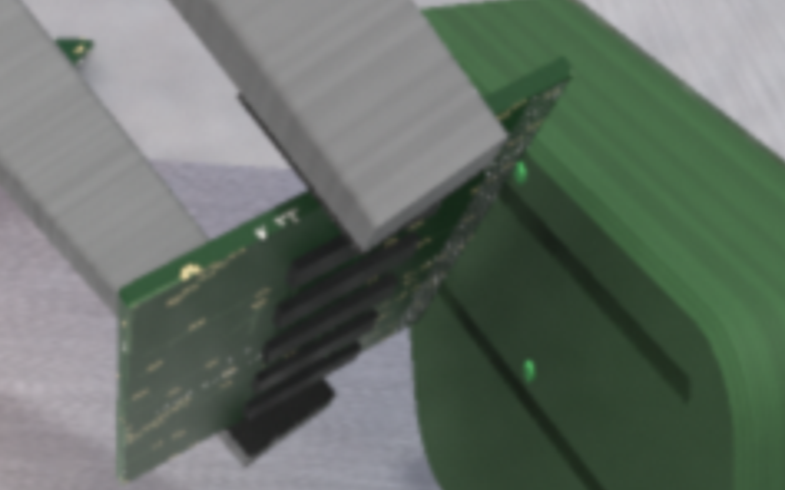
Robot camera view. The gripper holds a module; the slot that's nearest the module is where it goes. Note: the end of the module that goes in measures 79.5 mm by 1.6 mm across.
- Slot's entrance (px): [523, 213]
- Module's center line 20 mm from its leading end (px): [297, 312]
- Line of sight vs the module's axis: 73°
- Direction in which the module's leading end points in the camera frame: [0.81, -0.51, 0.29]
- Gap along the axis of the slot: 4.0 mm
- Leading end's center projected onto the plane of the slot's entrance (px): [518, 207]
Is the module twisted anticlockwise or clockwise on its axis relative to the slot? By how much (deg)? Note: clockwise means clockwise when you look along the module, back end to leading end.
38° anticlockwise
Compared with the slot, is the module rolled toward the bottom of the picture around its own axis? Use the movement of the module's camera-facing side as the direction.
No
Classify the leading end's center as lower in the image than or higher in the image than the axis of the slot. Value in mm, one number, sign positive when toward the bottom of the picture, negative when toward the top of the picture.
-0.6
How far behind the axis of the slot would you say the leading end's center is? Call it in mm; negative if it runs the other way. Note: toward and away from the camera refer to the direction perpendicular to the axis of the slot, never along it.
1.4
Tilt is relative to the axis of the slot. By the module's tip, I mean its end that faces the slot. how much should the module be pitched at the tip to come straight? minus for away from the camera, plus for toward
+3°
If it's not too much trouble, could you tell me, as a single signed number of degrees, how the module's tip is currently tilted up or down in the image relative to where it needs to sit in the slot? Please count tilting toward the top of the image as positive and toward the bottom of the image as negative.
+18°
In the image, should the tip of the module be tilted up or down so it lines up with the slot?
down
